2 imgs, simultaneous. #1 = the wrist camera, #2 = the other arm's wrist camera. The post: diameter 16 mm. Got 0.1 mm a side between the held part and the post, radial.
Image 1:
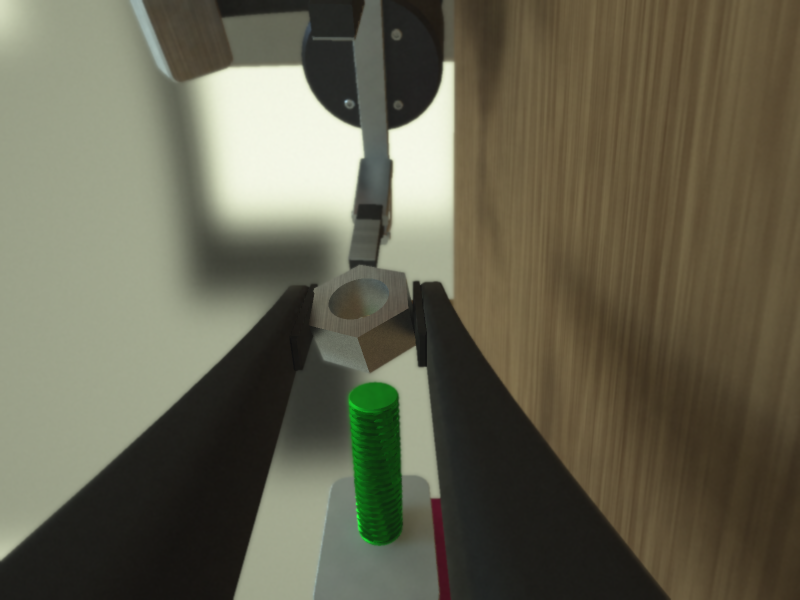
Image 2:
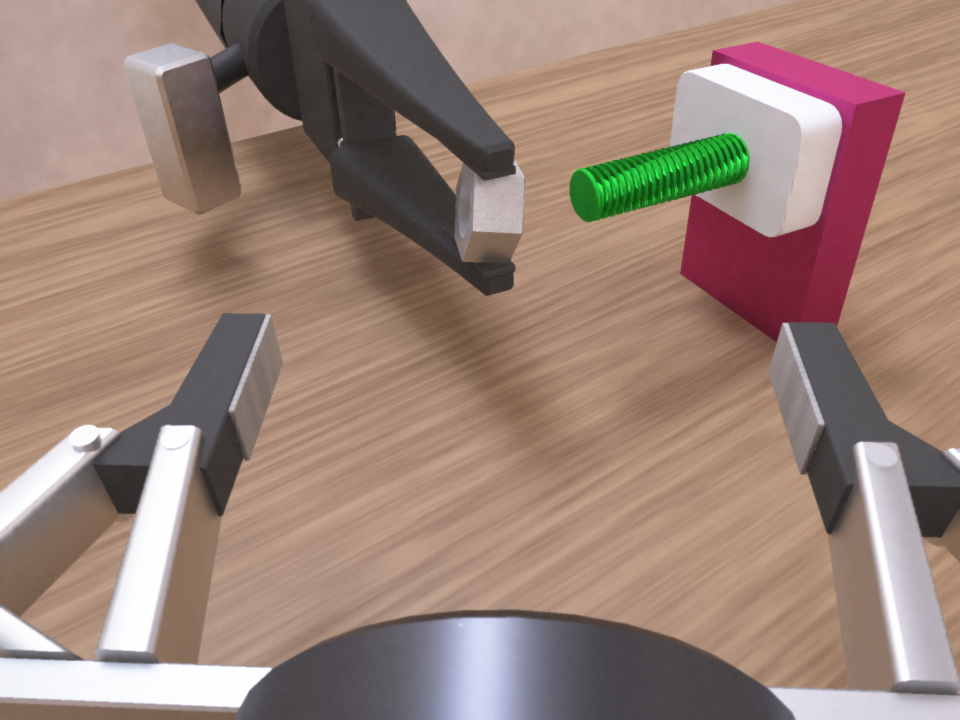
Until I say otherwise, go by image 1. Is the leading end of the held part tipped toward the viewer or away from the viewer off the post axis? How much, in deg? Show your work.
Leading end at (370, 334)
10 mm back along its center line: (361, 307)
If it were straight, that would be at (368, 301)
The difference has a component of 4.2 px toward the viewer
At about 1.48 px/mm, that's 4.2 / 1.48 = 2.8 mm
Its back end leans asin(2.8 / 10) = 16° that way, so its leading end points away from the viewer
So: Away, 16°
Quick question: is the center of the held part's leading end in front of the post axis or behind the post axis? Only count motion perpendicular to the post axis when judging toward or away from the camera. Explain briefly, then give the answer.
Image 1: leading end at (370, 334), post at (373, 394)
Image 2: leading end at (511, 210), post at (582, 196)
Let g be the gap along the axis, d the offset away from image 1's camera, and s the offset to the right in image 1
s ≈ 0.0 mm
In image 1 it looks 16.7 mm out along the axis: 0.83 g + 0.56 d = 16.7
In image 2 it looks 19.8 mm out along the axis: 0.86 g - 0.46 d + 0.22 s = 19.8
Solving: g = 21.7 mm, d = -2.4 mm
So: In front
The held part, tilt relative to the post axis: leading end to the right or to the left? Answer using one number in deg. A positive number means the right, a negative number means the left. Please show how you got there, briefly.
Leading end at (370, 334)
10 mm back along its center line: (361, 307)
If it were straight, that would be at (368, 301)
The difference has a component of 6.9 px to the left
At about 3.72 px/mm, that's 6.9 / 3.72 = 1.9 mm
Its back end leans asin(1.9 / 10) = 11° that way, so its leading end points to the right
So: 11
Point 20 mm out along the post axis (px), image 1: (370, 336)
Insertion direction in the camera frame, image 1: [0.02, 0.92, 0.39]
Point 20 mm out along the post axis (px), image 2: (521, 211)
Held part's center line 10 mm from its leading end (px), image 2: (476, 208)
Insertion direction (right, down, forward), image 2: [0.89, -0.29, 0.35]
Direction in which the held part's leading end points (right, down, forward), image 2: [0.98, 0.02, 0.22]
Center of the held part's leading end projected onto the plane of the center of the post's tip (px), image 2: (578, 193)
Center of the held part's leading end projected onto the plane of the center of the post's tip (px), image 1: (373, 399)
